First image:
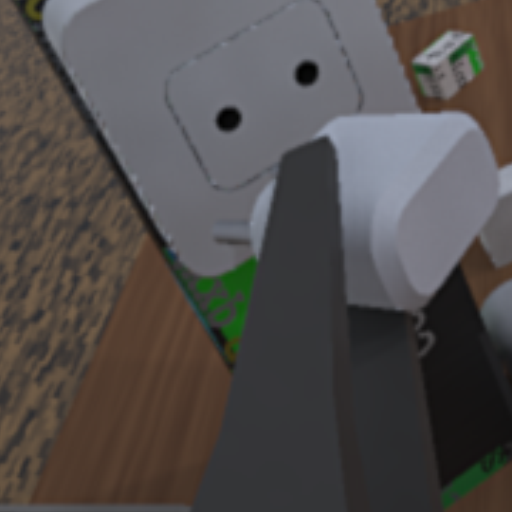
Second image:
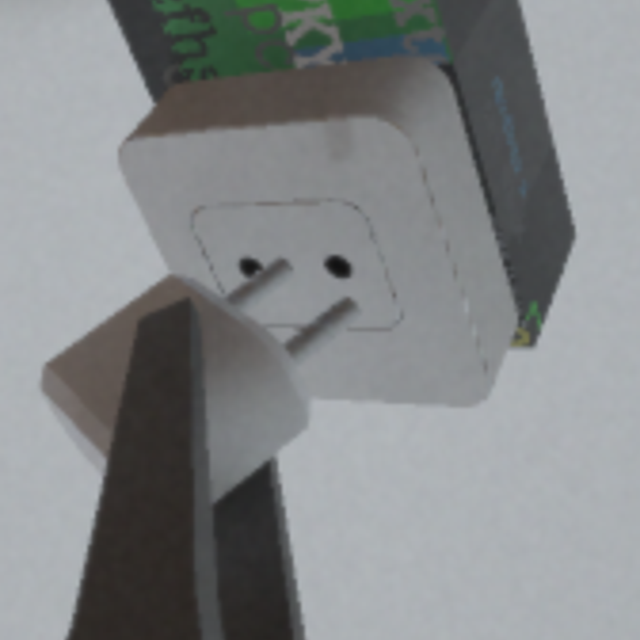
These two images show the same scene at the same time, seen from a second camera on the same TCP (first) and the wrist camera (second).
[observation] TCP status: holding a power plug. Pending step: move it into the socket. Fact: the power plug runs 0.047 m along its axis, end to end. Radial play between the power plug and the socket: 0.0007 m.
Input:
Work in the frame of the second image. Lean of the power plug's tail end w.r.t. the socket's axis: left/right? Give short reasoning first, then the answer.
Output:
Tip at [319, 284]
30 mm back along its center line: [178, 391]
If it were straight, that would be at [245, 410]
The difference has a component of 67.8 px left
At about 6.45 px/mm, that's 67.8 / 6.45 = 10.5 mm
Its tail end leans asin(10.5 / 30) = 20° that way, so its tip points right
=> Left

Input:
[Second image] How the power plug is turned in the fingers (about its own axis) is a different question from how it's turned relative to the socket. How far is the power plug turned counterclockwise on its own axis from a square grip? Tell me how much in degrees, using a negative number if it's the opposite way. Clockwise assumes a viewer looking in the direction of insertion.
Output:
-8

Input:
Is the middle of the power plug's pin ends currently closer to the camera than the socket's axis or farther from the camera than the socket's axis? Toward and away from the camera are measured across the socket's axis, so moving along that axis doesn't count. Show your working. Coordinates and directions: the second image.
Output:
The second image: tip at [319, 284], socket at [293, 267]
The first image: tip at [248, 201], socket at [268, 96]
Let g be the gap along the axis, d the offset away from the second image's camera, and s the offset to the right in the second image
s ≈ 5.5 mm
In the second image it looks 0.0 mm out along the axis: 0.73 g + 0.68 d - 0.01 s = 0.0
In the first image it looks 18.4 mm across the axis (down is positive): -0.91 d + 0.4 s = 18.4
Solving: g = 16.7 mm, d = -17.8 mm
=> Closer

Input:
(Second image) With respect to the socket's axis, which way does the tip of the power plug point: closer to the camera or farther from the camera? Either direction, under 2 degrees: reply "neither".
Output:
Closer
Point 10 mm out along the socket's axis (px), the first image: [286, 110]
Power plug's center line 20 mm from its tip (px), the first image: [327, 204]
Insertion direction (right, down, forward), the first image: [-0.43, -0.30, 0.85]
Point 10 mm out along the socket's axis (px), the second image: [272, 302]
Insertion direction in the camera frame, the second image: [0.43, -0.63, 0.65]
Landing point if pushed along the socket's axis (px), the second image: [354, 225]
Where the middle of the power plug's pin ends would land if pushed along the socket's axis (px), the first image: [220, 171]

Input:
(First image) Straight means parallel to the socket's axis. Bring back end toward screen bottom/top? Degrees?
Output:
Toward screen bottom, 13°

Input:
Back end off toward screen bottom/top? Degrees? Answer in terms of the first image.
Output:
Toward screen top, 13°
